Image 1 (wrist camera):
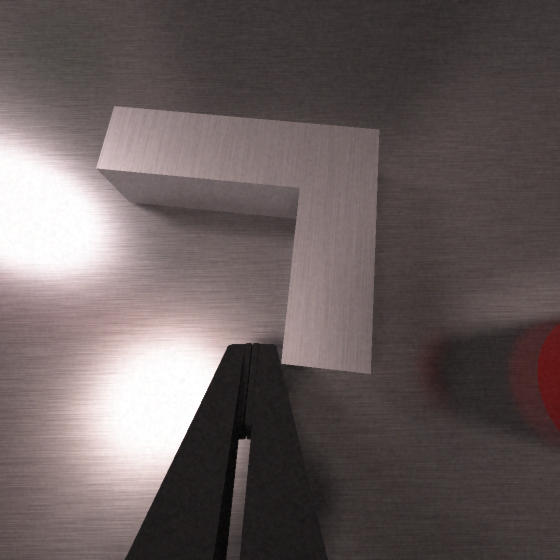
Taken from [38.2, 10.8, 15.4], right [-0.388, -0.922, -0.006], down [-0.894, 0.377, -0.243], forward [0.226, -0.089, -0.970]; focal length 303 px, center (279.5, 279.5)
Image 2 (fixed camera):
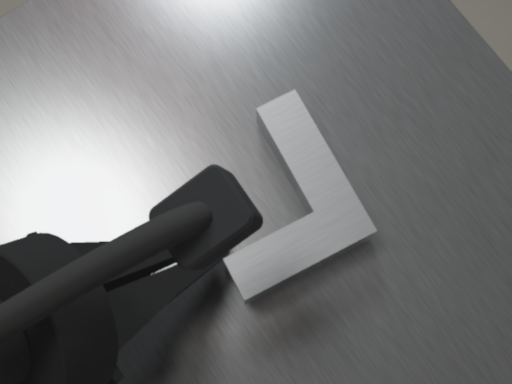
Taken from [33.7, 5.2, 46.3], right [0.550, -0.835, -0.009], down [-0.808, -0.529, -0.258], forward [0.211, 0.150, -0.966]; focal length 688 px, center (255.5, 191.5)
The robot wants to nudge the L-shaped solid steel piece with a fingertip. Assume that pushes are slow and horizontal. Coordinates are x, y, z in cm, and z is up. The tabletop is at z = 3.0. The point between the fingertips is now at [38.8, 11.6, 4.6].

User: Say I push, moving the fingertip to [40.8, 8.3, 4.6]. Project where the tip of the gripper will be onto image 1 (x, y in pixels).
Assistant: [317, 263]

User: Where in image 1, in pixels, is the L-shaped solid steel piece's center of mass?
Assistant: [273, 208]

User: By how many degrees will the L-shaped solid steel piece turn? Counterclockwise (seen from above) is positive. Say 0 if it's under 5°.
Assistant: 19

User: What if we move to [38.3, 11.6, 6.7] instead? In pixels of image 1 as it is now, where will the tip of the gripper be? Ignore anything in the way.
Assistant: [252, 363]
